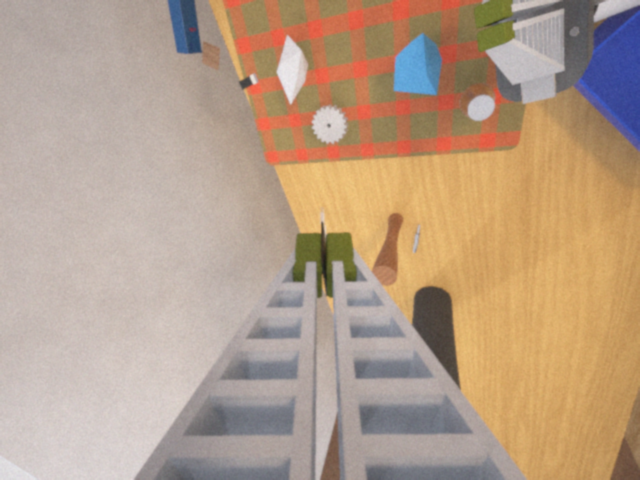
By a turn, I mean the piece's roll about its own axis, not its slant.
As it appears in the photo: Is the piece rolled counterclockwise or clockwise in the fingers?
counterclockwise

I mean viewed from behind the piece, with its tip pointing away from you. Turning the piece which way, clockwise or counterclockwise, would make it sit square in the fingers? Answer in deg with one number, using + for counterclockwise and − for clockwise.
-6

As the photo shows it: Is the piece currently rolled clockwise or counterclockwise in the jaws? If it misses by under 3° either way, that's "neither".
counterclockwise
